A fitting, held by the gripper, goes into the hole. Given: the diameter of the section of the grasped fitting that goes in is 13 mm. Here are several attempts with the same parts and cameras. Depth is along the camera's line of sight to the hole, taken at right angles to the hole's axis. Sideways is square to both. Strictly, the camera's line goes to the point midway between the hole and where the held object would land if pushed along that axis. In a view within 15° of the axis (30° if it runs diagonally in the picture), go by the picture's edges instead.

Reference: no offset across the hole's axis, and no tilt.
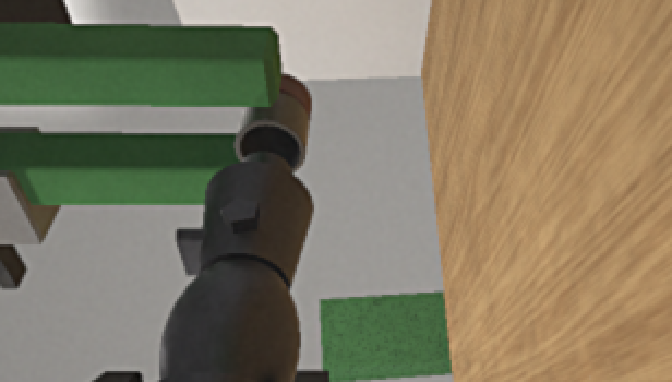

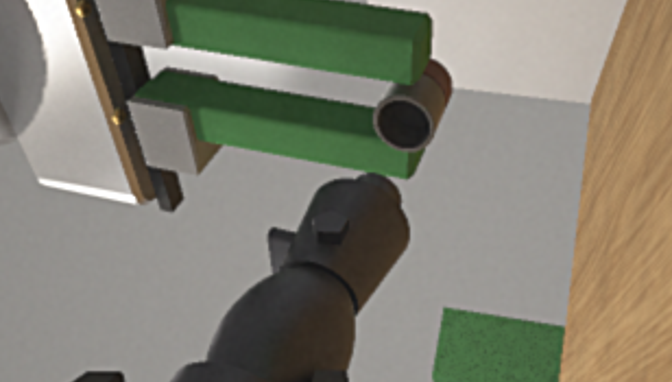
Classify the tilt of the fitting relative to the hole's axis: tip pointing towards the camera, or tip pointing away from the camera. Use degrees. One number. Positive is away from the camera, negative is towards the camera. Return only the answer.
1
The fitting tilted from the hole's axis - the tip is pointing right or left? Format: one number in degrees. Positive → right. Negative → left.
3
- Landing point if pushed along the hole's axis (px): [408, 130]

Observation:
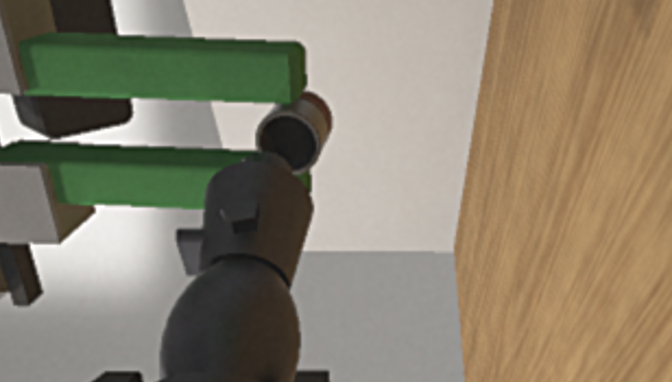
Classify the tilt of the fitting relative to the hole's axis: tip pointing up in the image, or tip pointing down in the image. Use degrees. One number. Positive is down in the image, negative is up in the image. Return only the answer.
-17
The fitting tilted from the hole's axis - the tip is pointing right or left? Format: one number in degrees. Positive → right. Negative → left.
-4
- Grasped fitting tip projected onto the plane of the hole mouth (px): [281, 150]

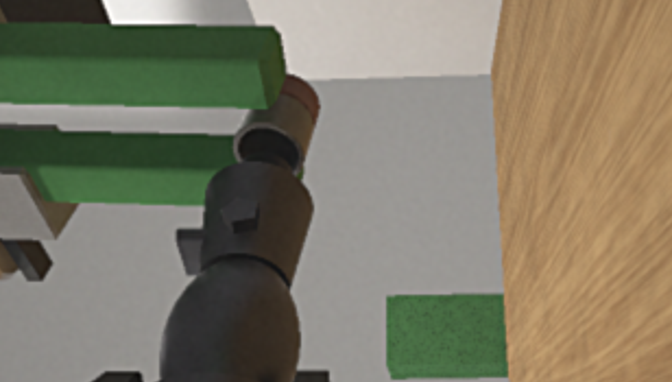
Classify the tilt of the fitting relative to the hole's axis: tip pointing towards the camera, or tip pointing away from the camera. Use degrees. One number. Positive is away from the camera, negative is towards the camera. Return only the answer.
3
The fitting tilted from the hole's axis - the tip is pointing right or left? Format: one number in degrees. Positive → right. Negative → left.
-5
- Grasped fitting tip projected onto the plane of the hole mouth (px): [270, 161]

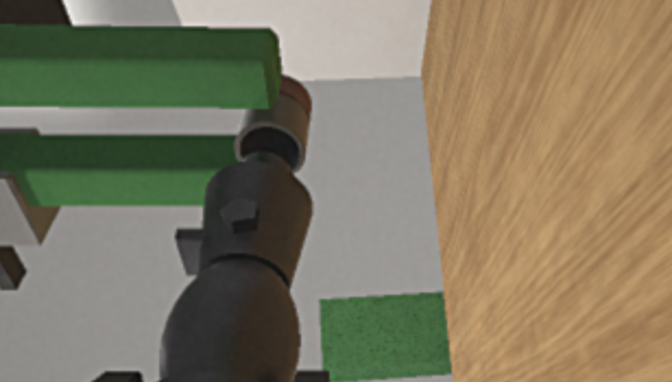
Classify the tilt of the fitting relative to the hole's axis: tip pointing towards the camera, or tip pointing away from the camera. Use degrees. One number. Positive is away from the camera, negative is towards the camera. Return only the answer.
0
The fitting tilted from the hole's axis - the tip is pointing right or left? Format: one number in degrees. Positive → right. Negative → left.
0
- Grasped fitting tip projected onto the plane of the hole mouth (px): [269, 152]

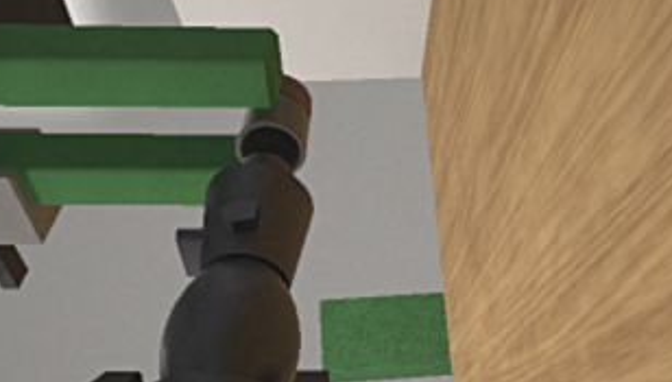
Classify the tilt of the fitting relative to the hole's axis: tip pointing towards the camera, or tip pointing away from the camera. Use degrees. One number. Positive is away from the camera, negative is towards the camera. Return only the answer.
0
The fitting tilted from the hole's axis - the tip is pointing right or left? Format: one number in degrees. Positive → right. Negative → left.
0
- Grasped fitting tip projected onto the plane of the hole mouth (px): [270, 150]

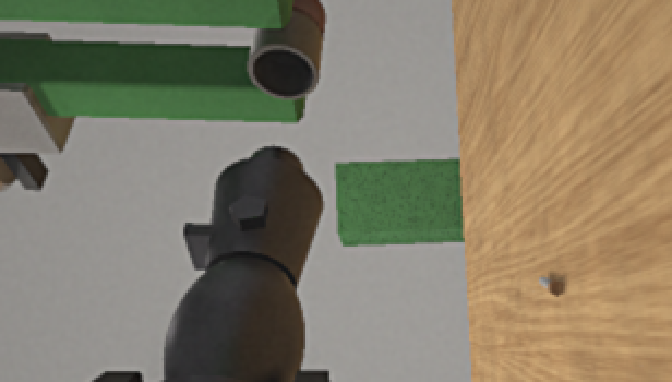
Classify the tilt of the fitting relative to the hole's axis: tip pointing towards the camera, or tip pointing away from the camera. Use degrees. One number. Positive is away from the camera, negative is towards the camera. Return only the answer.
10
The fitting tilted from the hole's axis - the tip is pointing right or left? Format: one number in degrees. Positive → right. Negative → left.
3
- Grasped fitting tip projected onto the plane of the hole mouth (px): [287, 95]

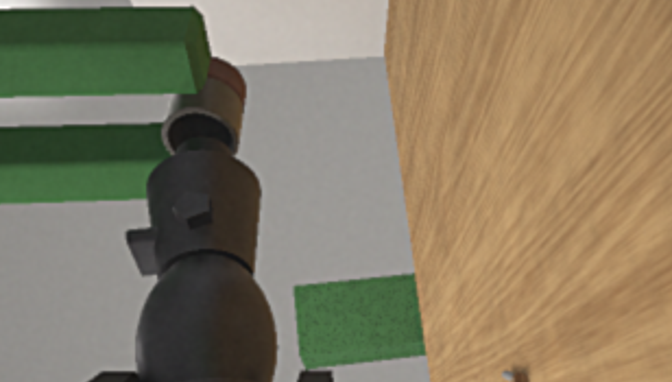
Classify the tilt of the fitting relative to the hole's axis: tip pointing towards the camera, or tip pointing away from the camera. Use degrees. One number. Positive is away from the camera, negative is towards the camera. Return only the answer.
-1
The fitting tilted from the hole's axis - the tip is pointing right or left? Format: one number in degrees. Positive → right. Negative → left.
-8
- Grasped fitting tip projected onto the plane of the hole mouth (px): [206, 145]
